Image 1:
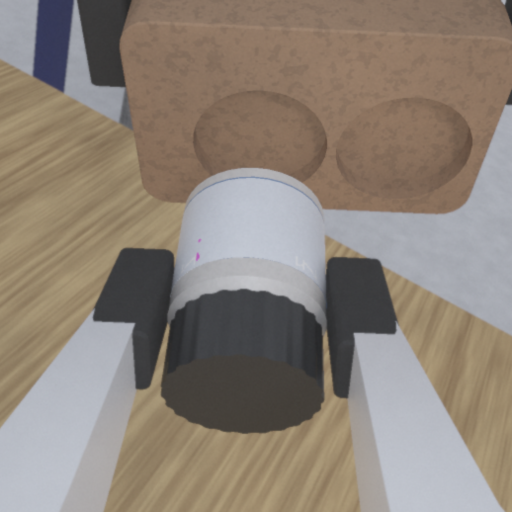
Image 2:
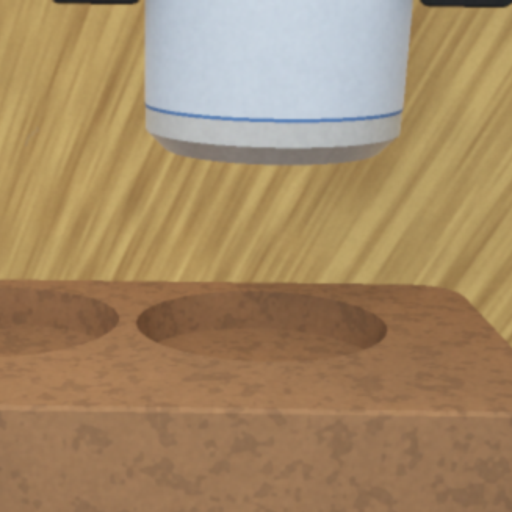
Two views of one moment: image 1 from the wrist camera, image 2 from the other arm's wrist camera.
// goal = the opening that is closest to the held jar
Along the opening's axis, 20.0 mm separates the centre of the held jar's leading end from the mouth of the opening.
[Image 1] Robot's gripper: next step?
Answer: It's lined up and straight, so push it straight in.
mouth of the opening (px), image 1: [259, 145]
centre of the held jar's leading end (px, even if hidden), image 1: [254, 212]
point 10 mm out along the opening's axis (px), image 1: [258, 178]
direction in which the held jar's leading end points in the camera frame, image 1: [0.03, -0.77, 0.63]
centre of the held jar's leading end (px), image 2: [270, 147]
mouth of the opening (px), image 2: [260, 322]
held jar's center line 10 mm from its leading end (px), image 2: [275, 51]
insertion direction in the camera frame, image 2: [-0.01, 0.93, 0.37]
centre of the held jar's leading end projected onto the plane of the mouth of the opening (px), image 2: [263, 322]
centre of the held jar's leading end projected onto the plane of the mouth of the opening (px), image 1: [258, 145]
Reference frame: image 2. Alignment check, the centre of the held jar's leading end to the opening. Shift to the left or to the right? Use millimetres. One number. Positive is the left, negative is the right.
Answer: 0.3
